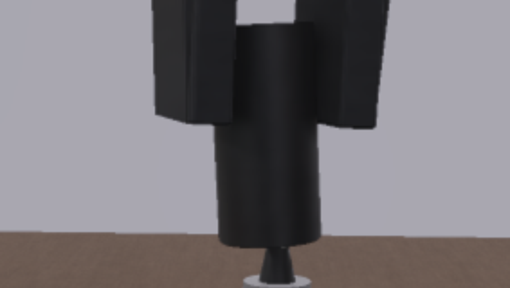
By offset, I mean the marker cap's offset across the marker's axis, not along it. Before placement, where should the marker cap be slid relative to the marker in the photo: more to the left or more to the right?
It should be slid more to the right.
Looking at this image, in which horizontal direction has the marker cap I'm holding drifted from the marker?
To the left.
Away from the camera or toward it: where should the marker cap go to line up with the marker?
Away from it
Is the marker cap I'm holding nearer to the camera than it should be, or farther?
It's nearer than it should be.
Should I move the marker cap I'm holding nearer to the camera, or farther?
I should move it farther.
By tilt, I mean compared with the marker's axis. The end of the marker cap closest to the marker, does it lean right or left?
It leans right.
